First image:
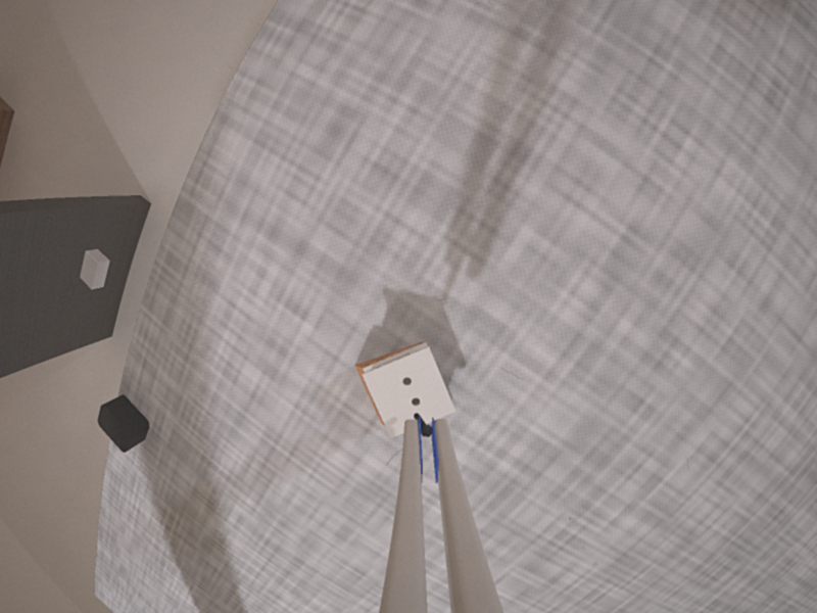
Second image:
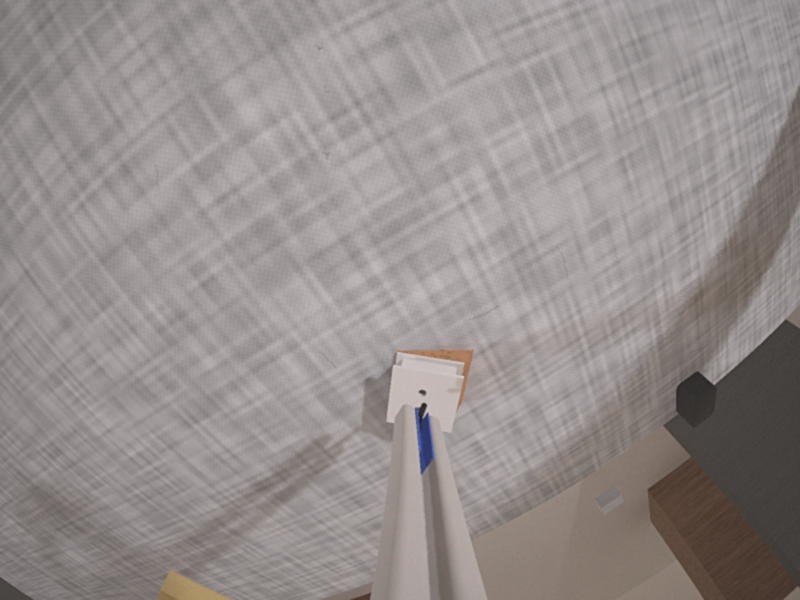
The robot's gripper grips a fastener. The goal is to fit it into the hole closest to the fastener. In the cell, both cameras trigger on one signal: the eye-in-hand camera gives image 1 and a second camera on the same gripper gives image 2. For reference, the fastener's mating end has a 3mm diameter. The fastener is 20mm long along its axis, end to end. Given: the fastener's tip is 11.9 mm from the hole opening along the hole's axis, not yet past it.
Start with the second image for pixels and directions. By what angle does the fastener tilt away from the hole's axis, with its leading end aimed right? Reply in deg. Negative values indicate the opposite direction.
+7
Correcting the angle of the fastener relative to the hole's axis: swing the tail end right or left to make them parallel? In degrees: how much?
7° right
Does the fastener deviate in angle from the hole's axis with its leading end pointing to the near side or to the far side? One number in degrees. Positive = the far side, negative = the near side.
+3
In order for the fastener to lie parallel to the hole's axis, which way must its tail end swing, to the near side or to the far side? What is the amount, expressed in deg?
3° to the far side
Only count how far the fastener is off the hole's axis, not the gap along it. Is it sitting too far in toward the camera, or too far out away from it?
Too far in toward the camera
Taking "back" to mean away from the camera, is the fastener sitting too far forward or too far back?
too far forward
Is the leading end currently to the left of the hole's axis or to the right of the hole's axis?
right
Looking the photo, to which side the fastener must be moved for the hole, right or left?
Left
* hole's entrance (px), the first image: (415,401)
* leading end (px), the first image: (416,415)
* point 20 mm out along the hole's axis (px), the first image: (420,415)
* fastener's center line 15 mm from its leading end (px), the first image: (424,427)
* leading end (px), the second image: (424,405)
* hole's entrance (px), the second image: (422,393)
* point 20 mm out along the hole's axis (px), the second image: (417,419)
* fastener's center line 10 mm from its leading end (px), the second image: (419,417)
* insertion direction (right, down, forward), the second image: [0.15, -0.38, 0.91]
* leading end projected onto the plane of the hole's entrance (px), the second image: (426,390)
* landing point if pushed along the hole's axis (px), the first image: (414,407)
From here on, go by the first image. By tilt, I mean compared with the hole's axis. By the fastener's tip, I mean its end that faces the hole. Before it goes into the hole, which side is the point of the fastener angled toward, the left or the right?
It's angled toward the left.
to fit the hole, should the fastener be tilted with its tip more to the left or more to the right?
right
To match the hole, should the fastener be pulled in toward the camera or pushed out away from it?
Pulled in
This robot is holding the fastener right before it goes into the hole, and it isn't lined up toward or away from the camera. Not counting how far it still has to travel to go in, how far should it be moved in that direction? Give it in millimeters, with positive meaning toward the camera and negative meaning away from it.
+2.4 mm
